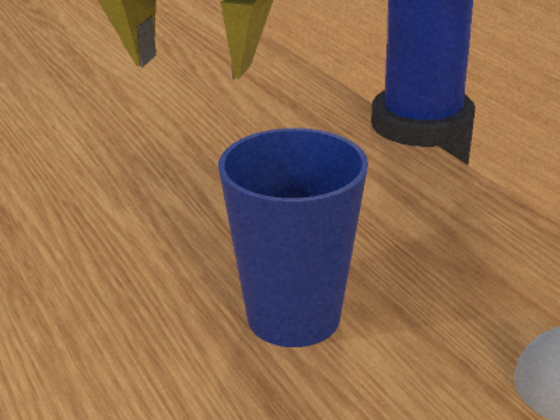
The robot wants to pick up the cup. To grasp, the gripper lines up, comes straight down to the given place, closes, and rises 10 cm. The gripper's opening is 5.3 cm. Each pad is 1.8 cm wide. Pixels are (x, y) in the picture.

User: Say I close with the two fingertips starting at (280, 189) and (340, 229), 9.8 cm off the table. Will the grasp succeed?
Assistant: Yes
